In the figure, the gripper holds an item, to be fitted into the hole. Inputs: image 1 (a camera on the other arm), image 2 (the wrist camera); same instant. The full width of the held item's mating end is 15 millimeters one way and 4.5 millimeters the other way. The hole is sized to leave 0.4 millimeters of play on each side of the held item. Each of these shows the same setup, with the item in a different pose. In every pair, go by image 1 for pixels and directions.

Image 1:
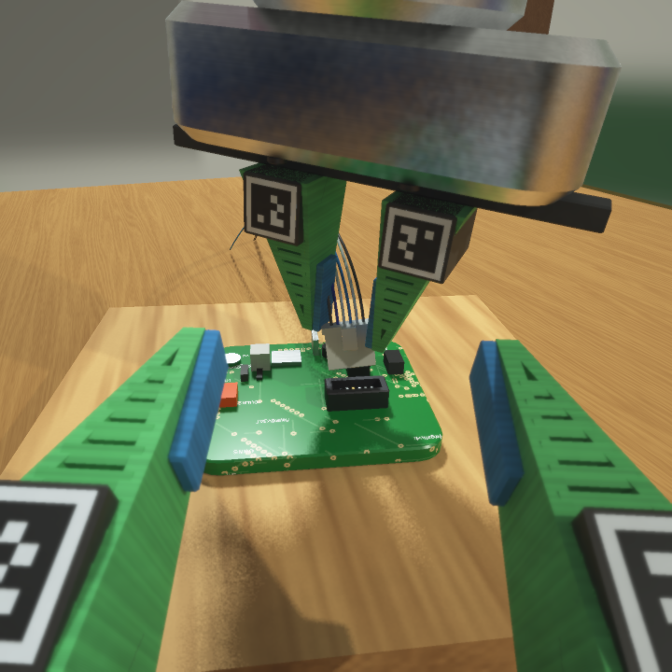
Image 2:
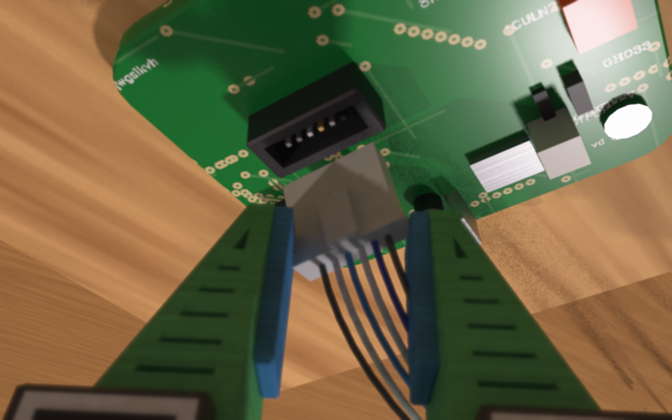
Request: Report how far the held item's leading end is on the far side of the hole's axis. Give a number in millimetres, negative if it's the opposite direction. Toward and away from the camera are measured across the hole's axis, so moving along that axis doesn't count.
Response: 2.3
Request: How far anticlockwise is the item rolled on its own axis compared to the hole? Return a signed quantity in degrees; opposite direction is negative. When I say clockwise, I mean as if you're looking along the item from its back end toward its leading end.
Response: -4
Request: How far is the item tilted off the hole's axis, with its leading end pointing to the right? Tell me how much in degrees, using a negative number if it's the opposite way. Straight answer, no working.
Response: 7
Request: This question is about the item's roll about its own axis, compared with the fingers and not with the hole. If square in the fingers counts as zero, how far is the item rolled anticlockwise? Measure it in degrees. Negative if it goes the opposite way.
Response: 27

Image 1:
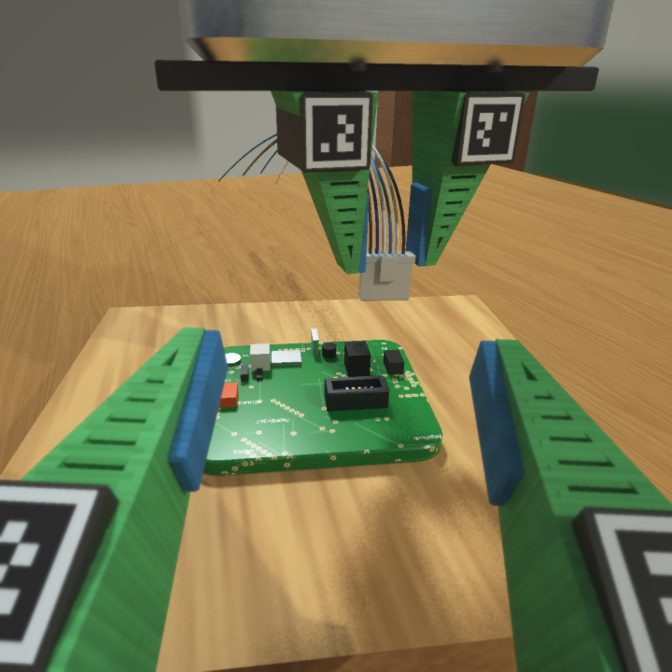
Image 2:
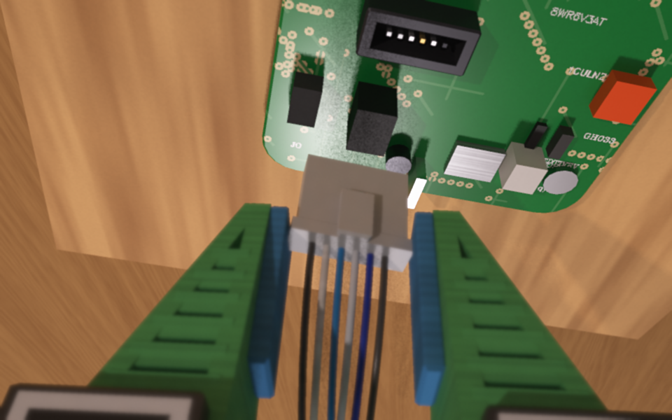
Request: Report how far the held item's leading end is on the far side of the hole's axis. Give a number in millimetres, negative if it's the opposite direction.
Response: 8.7
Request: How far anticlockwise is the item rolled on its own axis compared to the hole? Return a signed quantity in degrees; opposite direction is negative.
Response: -1
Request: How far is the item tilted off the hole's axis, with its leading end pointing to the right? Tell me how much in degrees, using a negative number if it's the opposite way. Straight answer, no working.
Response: -1
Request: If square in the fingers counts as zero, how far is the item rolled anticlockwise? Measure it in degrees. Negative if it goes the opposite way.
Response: -12

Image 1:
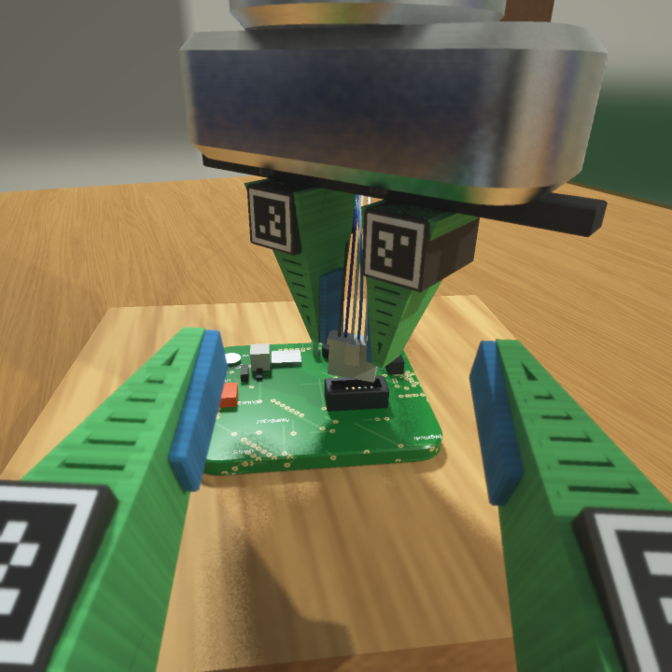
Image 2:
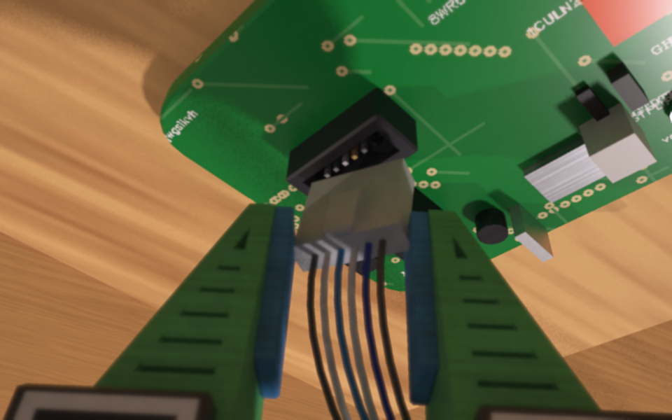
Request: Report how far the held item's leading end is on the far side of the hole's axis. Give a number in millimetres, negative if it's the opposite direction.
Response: 1.2
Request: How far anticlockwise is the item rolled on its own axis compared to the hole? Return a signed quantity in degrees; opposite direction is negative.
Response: -18
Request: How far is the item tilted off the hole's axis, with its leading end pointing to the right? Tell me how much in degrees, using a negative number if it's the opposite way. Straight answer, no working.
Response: -3
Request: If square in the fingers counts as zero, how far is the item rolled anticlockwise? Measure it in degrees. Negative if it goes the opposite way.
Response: 26

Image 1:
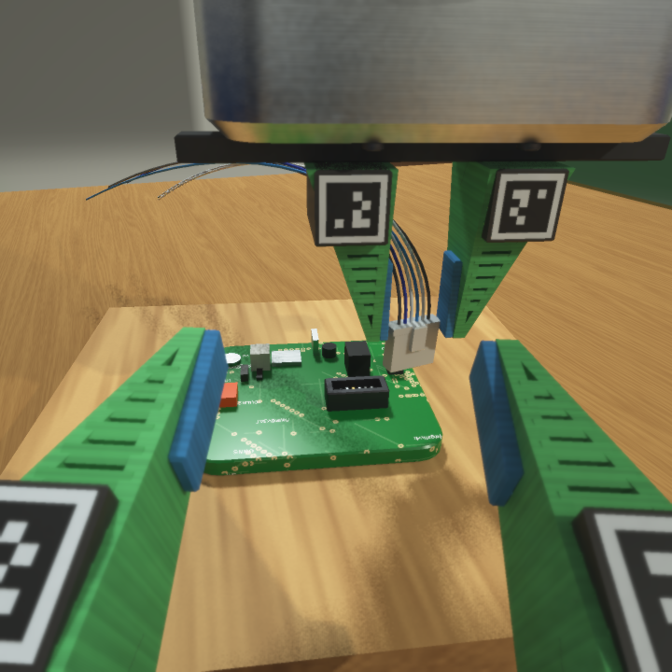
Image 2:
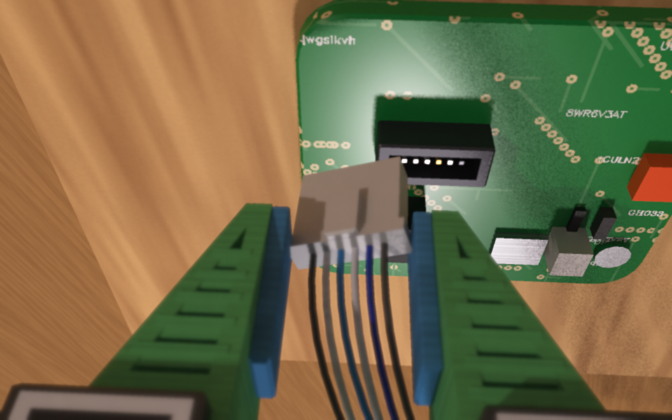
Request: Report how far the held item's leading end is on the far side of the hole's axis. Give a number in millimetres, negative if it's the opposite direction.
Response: -6.0
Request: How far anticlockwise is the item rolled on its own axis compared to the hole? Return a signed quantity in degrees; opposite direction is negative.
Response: 20
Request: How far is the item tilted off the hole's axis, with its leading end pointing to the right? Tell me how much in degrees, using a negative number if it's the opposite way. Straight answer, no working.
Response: -2
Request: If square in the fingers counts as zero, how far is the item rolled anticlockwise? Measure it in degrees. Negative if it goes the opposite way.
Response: 20

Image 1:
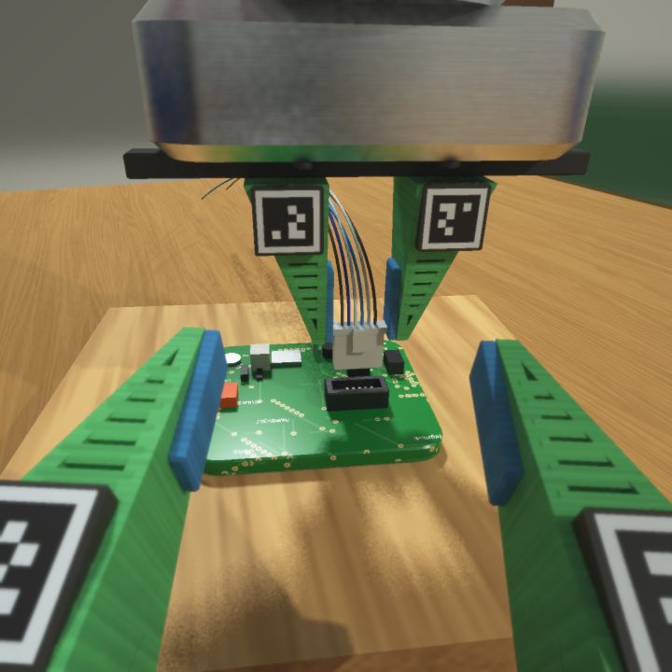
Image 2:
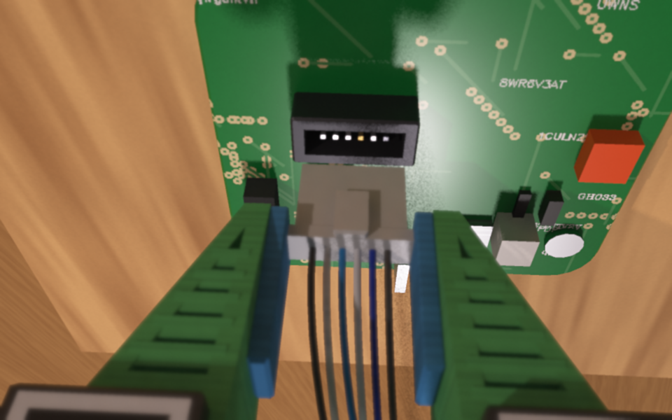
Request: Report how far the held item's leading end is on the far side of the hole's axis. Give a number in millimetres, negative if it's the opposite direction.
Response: 0.0
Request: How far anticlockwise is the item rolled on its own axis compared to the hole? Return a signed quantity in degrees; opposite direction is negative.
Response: 0
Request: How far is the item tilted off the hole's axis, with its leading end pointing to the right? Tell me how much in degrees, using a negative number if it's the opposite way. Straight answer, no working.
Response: 0
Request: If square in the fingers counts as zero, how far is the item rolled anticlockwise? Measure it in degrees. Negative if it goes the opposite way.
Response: 0
